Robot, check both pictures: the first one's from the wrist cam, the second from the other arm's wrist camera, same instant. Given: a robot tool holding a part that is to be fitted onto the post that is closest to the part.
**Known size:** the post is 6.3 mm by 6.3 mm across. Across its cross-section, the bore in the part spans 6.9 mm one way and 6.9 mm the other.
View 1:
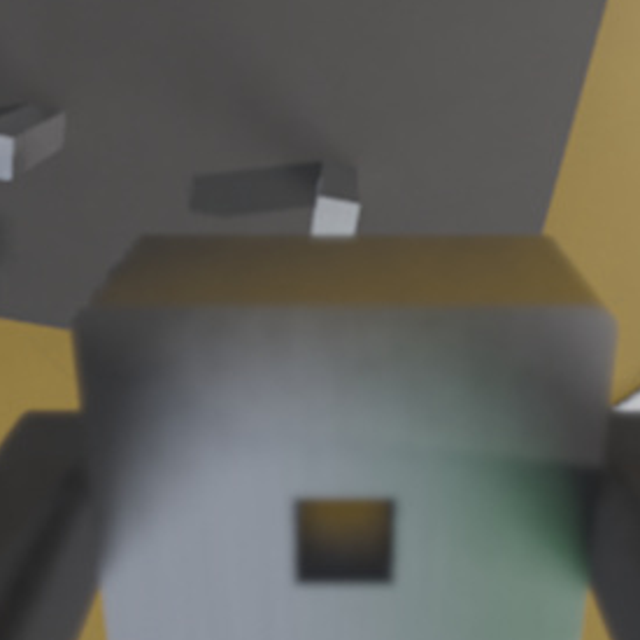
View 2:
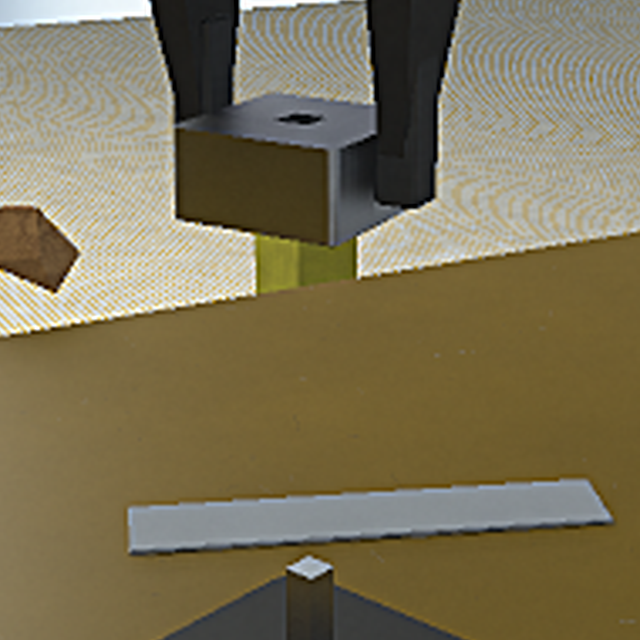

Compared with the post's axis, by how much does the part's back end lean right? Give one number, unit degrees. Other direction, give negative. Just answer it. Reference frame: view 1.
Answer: 0.0
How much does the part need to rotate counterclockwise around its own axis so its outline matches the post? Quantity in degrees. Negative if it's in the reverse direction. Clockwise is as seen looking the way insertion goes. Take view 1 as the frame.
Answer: -10.9
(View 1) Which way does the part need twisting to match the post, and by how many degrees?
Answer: Clockwise, 10.9°
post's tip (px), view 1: (335, 220)
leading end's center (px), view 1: (344, 428)
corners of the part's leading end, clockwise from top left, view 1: (126, 233), (562, 233), (528, 594), (160, 594)
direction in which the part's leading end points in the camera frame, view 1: [0.00, -0.39, 0.92]
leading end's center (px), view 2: (301, 210)
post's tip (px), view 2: (310, 567)
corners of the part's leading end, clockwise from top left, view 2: (170, 219), (273, 177), (427, 201), (334, 248)
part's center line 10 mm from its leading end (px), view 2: (301, 156)
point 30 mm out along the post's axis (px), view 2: (309, 419)
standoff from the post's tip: 0.0698 m
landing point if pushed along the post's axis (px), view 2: (303, 565)
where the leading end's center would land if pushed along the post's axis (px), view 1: (344, 220)
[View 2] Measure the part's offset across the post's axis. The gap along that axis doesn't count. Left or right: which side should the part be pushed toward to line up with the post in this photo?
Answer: right
